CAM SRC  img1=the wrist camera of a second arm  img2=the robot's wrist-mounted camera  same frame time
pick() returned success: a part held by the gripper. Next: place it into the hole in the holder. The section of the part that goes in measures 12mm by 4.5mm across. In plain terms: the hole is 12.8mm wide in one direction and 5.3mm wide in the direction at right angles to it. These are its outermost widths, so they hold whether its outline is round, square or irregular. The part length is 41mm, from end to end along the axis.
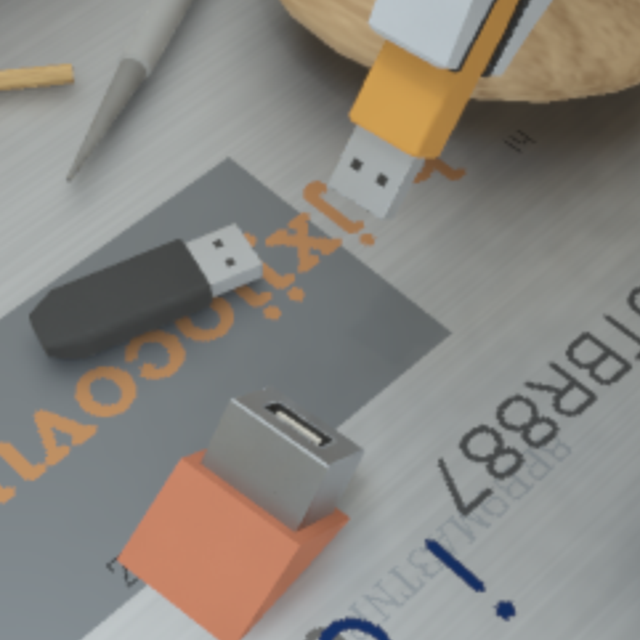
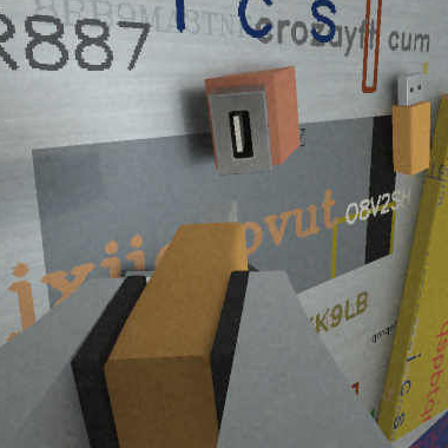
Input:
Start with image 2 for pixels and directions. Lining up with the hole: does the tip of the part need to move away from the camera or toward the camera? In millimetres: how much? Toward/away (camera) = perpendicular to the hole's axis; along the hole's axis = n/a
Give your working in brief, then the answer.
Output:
Image 2: leading end at (226, 229), hole at (241, 134)
Image 1: leading end at (359, 202), hole at (298, 424)
Let g be the gap along the axis, d the offset away from image 2's camera, and s the offset to the right in image 2
s ≈ 1.5 mm
In image 2 it looks 17.5 mm out along the axis: 0.24 g + 0.97 d - 0.02 s = 17.5
In image 1 it looks 37.9 mm out along the axis: 0.91 g + 0.25 d - 0.32 s = 37.9
Solving: g = 39.9 mm, d = 8.2 mm
Answer: Toward, 8.2 mm
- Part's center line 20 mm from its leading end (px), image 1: (414, 94)
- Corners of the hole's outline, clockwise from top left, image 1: (263, 407), (277, 401), (334, 440), (320, 446)
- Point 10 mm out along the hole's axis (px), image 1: (322, 376)
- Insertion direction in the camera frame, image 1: [-0.37, 0.84, 0.41]
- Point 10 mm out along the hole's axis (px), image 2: (238, 144)
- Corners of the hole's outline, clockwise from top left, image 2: (228, 111), (248, 109), (253, 157), (233, 158)
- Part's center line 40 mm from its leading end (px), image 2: (168, 408)
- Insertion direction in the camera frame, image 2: [-0.08, -0.30, 0.95]
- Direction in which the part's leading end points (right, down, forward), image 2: [-0.03, -0.30, 0.95]
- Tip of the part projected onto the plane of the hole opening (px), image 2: (240, 164)
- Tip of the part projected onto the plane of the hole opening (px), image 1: (266, 397)
